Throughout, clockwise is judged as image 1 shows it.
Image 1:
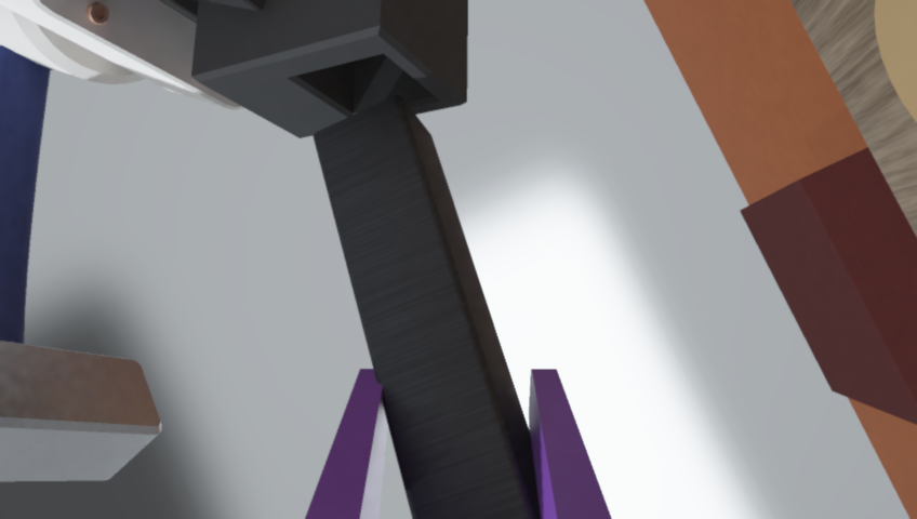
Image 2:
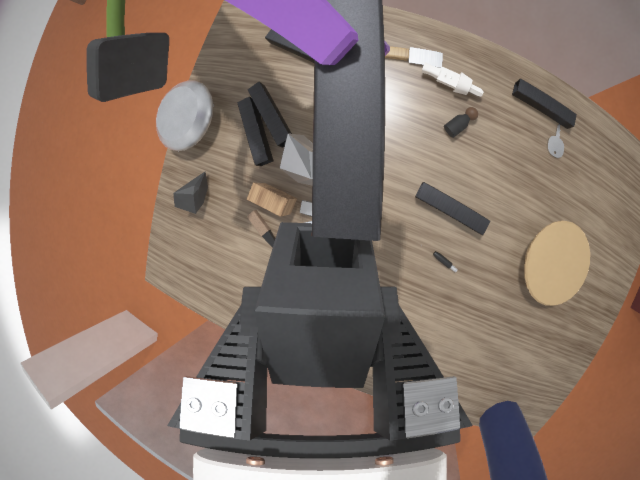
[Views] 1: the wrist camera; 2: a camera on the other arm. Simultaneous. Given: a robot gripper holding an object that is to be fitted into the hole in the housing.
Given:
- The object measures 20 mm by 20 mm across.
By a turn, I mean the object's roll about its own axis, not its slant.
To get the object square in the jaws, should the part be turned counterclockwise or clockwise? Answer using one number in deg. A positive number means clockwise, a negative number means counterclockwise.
+18.8
